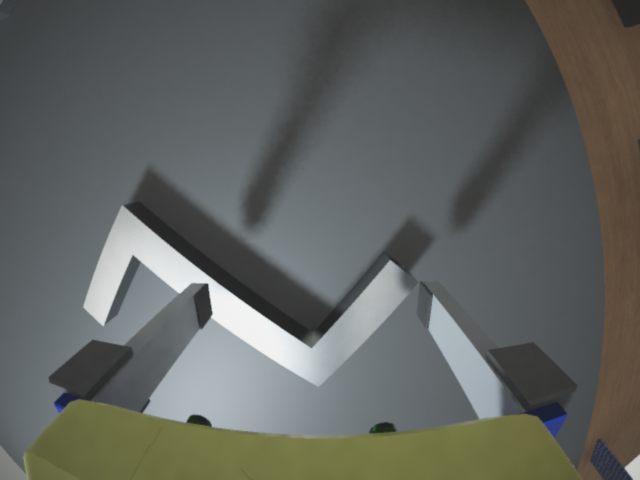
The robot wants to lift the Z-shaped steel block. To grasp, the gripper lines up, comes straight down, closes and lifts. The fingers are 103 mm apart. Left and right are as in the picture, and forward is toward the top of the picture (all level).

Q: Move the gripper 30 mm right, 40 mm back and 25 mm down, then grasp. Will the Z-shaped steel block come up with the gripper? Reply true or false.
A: false

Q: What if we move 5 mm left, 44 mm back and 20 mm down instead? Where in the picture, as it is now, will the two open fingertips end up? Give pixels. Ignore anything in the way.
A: (224, 350) and (392, 351)

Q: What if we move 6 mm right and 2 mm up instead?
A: (220, 301) and (429, 299)

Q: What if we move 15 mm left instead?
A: (184, 297) and (388, 298)

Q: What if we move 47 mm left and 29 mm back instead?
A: (146, 337) and (322, 349)

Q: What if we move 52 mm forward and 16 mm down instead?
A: (213, 192) and (416, 189)
